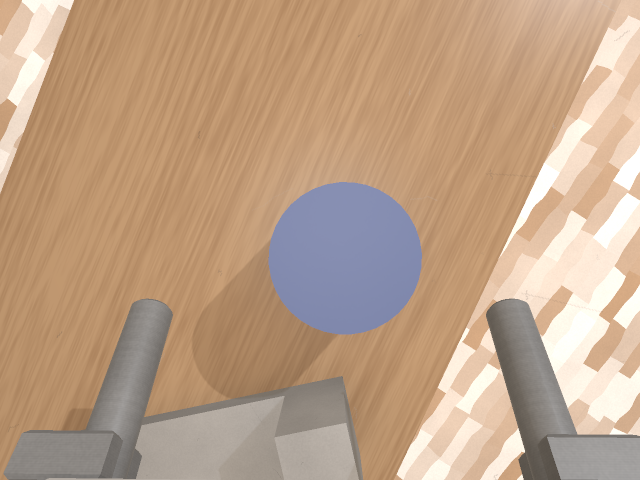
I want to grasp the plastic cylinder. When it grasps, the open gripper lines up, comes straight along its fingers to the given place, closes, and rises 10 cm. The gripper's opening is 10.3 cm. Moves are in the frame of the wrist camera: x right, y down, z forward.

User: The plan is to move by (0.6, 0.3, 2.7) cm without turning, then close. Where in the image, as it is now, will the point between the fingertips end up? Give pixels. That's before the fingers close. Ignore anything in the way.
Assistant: (340, 303)

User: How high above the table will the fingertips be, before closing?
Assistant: 4.6 cm

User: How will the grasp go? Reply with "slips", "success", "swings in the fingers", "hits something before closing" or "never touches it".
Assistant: slips
